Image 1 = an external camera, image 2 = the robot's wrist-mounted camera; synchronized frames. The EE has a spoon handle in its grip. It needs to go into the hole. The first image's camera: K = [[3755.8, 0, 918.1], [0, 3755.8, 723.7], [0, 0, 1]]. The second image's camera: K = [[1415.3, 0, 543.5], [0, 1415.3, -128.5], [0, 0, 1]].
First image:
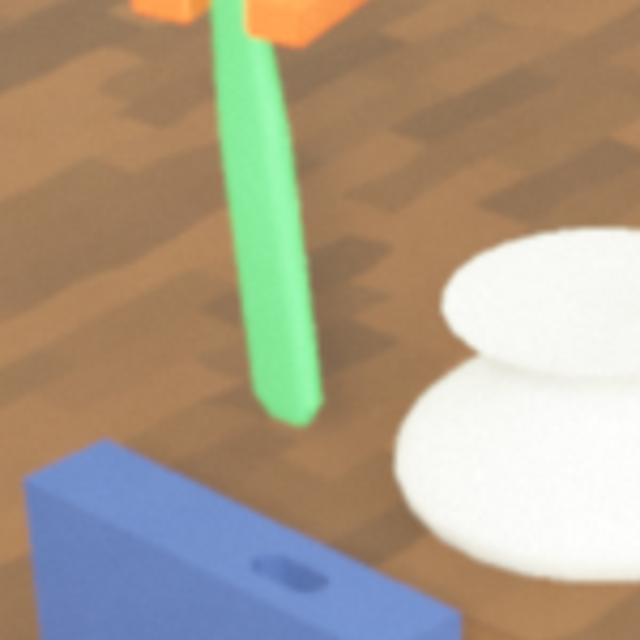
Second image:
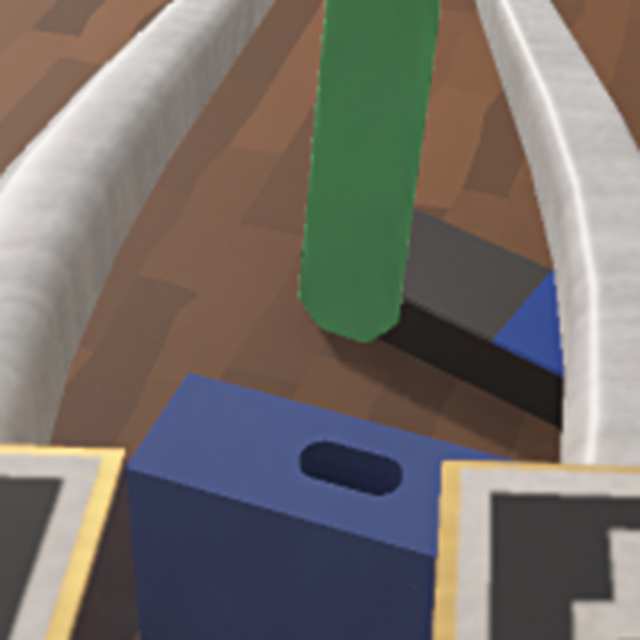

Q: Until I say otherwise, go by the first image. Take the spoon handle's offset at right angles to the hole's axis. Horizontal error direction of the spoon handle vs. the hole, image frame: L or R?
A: R

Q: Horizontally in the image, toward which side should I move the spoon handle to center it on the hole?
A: The left.

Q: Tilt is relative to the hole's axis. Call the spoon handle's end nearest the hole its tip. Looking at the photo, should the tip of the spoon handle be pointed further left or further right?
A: It should be pointed further left.

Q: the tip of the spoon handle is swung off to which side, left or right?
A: right

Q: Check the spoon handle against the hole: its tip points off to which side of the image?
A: Right

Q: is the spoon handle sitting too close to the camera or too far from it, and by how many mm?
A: too far from the camera, 1.8 mm

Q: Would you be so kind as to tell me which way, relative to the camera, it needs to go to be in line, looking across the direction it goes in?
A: Toward the camera

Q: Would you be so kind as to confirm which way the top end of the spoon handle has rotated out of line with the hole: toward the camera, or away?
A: Away

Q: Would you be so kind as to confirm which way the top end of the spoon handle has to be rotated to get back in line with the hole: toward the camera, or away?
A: Toward
